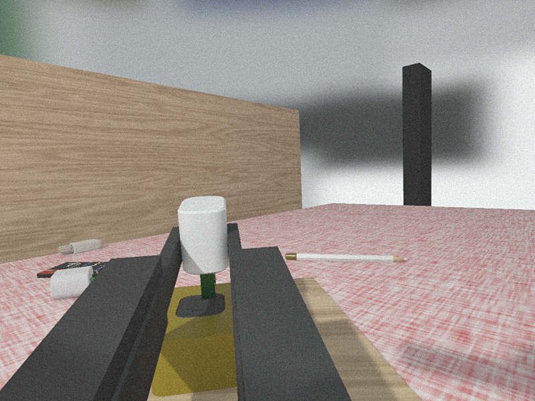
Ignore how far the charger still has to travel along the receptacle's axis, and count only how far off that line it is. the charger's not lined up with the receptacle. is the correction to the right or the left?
to the left
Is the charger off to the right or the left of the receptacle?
It's off to the right.
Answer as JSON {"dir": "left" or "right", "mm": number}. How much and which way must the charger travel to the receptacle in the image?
{"dir": "left", "mm": 4}
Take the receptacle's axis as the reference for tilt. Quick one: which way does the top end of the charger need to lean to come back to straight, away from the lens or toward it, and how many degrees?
Away from the lens, 8°
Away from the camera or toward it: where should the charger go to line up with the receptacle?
Toward it
